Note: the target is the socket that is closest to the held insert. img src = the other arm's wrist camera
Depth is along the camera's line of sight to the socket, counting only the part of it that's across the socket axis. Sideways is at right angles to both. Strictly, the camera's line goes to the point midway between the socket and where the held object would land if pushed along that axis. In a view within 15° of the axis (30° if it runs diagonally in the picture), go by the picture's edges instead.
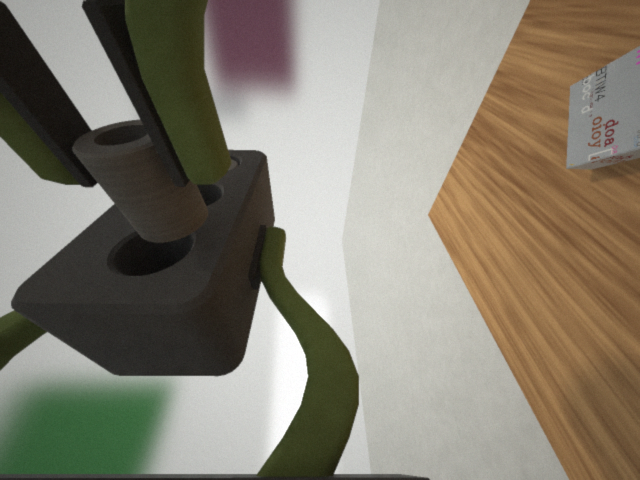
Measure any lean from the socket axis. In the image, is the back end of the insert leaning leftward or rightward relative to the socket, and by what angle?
Leftward, 4°
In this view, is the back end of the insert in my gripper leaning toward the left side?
Yes
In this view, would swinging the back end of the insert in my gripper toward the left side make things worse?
Yes
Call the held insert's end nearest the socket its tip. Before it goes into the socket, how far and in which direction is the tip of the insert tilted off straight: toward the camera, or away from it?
2° away from the camera
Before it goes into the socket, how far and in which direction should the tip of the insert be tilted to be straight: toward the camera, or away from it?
2° toward the camera
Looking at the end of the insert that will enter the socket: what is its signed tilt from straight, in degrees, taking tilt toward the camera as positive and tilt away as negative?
-2°
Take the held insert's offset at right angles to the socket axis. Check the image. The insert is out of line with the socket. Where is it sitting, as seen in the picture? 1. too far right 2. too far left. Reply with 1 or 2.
1
